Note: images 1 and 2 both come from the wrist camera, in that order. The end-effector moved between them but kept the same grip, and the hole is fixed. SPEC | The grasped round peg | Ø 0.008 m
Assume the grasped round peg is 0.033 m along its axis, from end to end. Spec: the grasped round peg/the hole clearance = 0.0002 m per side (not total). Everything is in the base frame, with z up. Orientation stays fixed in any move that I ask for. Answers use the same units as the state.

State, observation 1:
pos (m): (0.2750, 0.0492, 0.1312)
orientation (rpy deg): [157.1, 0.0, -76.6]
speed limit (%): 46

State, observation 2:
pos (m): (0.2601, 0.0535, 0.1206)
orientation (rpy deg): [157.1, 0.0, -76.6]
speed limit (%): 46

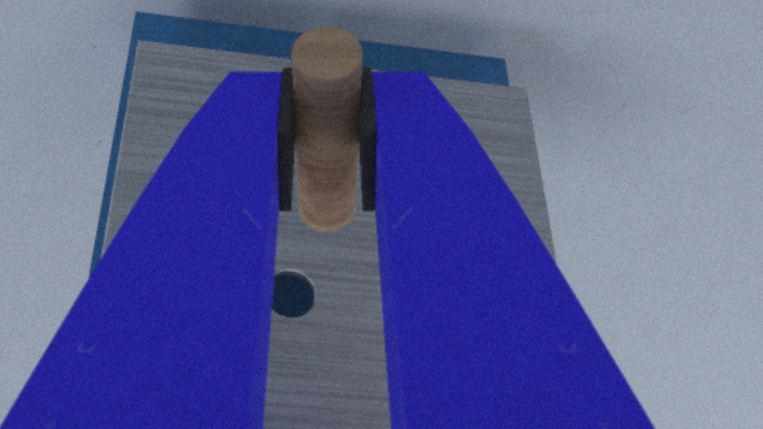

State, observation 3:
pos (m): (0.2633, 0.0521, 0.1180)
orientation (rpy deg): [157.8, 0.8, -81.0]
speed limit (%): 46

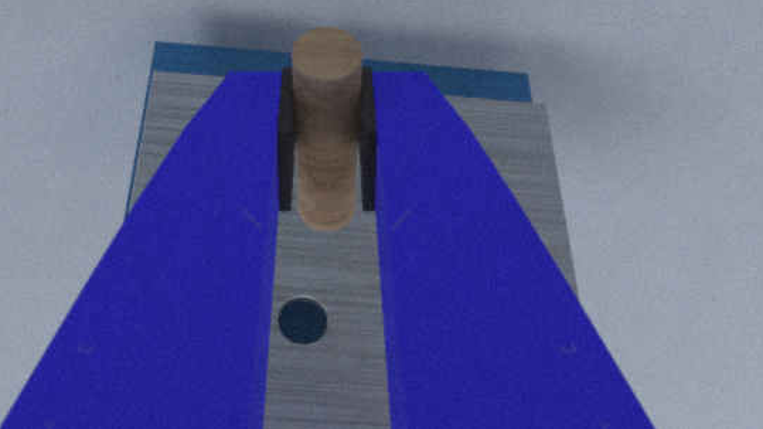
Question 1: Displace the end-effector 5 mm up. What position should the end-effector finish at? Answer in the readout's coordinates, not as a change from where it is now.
(0.2633, 0.0521, 0.1230)

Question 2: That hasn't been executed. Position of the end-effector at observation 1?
(0.2750, 0.0492, 0.1312)

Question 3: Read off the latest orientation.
[157.8, 0.8, -81.0]
